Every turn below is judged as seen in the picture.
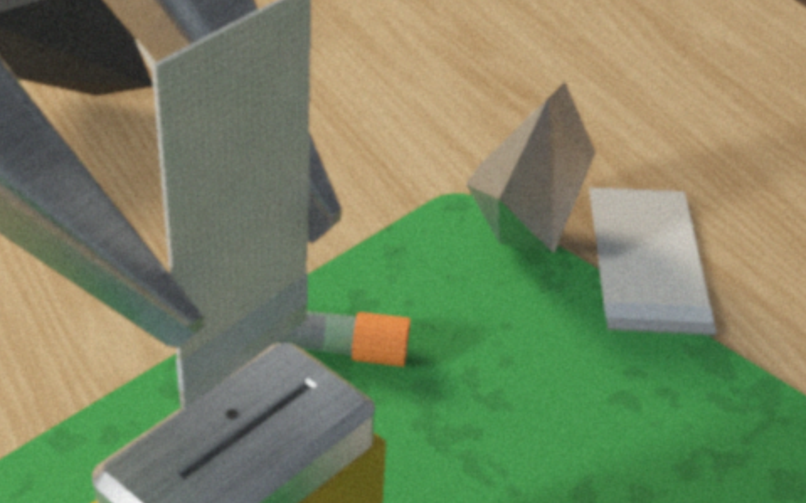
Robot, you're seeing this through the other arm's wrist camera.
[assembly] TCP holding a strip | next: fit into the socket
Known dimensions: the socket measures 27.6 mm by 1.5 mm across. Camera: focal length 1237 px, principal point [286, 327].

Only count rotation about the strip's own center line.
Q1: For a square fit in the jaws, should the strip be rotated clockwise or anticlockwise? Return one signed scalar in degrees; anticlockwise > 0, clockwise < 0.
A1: +3
